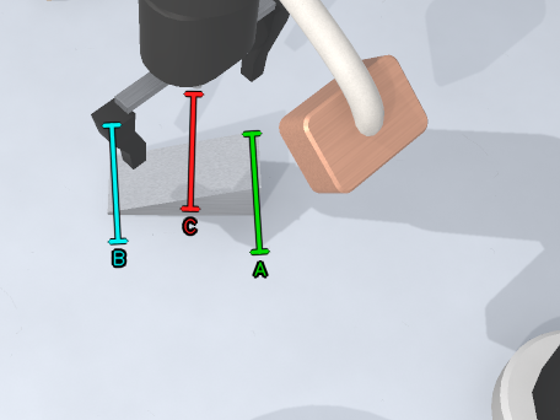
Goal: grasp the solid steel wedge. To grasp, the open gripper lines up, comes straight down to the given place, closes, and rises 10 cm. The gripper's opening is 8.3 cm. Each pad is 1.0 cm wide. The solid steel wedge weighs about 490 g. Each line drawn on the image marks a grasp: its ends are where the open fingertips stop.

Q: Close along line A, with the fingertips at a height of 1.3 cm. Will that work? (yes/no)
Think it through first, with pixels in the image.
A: Open fingertips: (259, 251) and (251, 133)
Way in: clear.
The fingers overlap it by 1.9 cm from their tips.
Width at the pads: 4.0 cm
Once gripped, the pads press on it head-on.
Weight: about 490 g
Center of mass: (203, 177), 3.1 cm horizontally from the middle of where it's gripped
The pads can hold that.
Answer: yes
